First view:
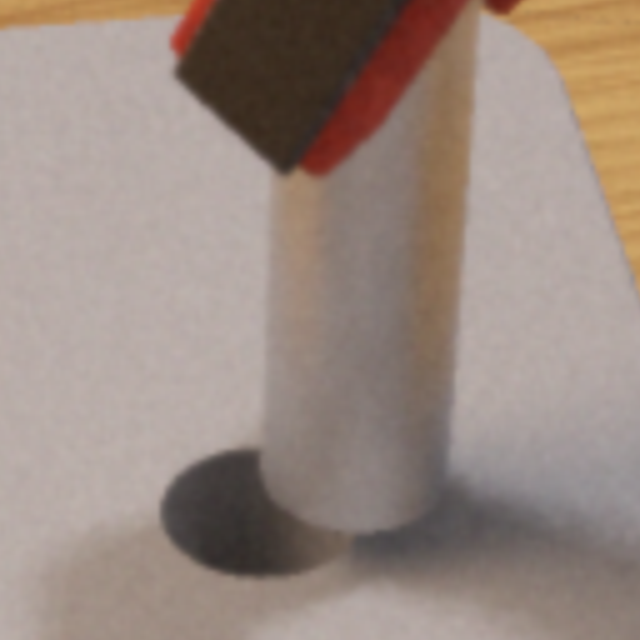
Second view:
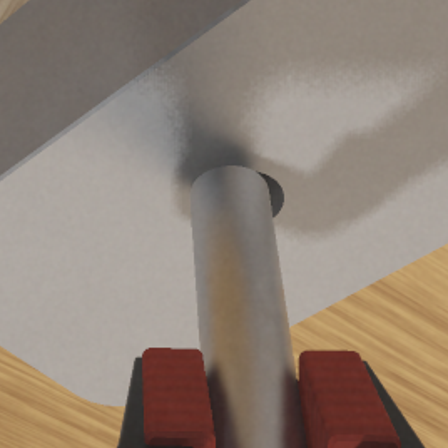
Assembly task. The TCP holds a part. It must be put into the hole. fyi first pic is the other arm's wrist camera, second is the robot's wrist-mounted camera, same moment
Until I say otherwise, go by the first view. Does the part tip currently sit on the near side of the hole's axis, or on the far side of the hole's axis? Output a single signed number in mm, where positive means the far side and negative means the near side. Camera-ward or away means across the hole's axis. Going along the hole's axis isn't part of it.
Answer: -1
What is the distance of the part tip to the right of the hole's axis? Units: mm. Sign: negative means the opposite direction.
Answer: +6
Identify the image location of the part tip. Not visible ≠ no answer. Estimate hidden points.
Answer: (354, 478)
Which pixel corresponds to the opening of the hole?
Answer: (260, 511)
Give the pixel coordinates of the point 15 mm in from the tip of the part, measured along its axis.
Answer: (363, 296)
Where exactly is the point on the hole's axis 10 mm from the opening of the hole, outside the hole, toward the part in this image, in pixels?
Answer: (263, 393)
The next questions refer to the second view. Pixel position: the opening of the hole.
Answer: (242, 200)
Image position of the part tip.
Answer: (228, 191)
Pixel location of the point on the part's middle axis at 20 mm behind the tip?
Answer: (239, 289)
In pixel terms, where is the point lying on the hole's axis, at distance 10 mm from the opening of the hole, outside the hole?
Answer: (248, 246)
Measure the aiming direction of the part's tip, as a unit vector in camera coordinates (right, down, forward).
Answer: [0.05, -0.61, 0.79]
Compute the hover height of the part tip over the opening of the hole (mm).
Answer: 4
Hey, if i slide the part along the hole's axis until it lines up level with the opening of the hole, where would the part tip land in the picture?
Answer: (227, 175)
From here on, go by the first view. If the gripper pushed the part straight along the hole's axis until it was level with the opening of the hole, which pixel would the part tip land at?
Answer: (353, 519)
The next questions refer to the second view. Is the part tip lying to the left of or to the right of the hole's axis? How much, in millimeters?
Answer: 2 mm left
